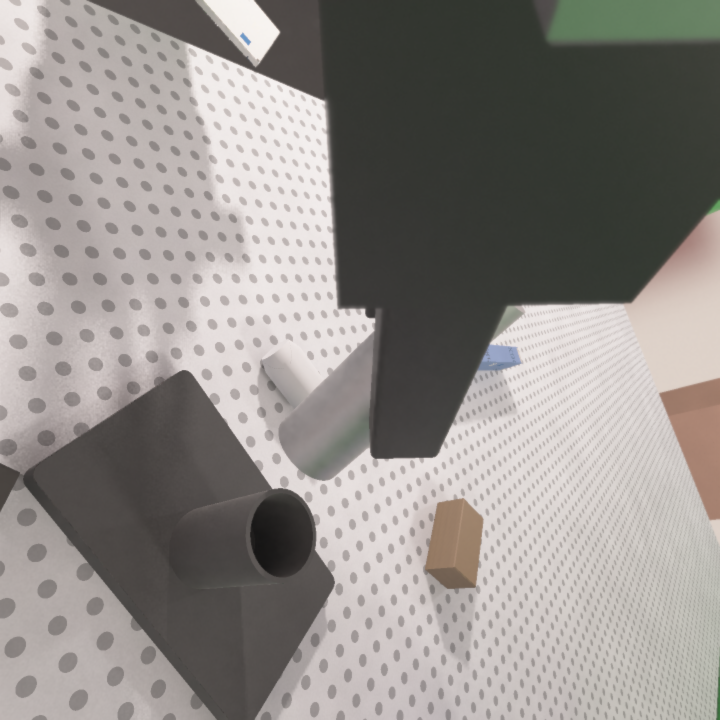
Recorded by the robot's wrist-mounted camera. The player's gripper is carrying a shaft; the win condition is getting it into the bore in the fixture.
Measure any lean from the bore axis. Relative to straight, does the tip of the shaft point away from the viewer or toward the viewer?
toward

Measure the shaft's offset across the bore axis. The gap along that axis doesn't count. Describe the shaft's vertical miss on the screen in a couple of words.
Too far up

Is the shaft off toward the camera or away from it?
away

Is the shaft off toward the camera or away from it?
away

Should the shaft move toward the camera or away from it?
toward

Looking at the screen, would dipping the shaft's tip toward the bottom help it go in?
No

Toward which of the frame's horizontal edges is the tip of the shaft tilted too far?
Toward the bottom edge

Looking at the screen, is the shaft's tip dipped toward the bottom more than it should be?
Yes
